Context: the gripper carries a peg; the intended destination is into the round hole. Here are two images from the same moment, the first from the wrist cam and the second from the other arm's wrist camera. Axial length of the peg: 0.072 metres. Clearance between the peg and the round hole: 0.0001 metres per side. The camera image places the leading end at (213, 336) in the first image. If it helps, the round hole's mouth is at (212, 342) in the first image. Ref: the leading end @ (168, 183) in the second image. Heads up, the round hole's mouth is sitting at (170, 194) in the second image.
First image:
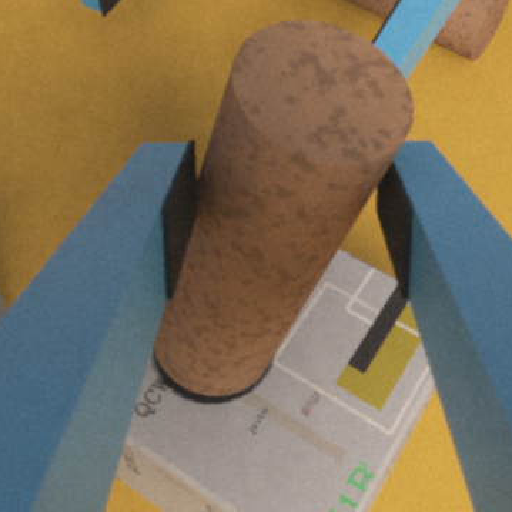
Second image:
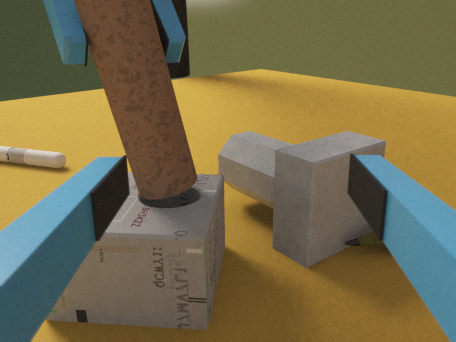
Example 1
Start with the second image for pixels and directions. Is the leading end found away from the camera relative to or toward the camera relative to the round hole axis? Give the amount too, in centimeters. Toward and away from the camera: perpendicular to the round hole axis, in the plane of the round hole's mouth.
0.07 cm away

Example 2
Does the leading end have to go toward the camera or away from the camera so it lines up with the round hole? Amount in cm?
0.07 cm toward

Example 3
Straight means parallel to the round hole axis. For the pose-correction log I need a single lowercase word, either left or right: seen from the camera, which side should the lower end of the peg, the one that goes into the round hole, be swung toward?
left

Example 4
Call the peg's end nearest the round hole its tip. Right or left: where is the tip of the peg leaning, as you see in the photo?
right

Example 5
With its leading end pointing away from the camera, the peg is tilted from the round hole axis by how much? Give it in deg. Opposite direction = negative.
3

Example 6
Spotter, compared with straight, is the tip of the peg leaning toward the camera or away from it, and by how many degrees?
Away from the camera, 3°
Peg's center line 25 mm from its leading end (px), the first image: (241, 273)
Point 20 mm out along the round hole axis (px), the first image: (209, 292)
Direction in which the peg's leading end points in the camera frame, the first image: [-0.24, 0.58, 0.78]
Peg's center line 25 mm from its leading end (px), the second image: (149, 123)
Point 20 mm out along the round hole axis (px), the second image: (167, 145)
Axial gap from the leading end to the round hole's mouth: 0.42 cm
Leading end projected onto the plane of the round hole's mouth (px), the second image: (168, 193)
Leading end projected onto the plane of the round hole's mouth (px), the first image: (213, 346)

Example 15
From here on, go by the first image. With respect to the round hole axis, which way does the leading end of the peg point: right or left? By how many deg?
12 degrees left

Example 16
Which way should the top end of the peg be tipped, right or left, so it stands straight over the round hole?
It should be tipped left.
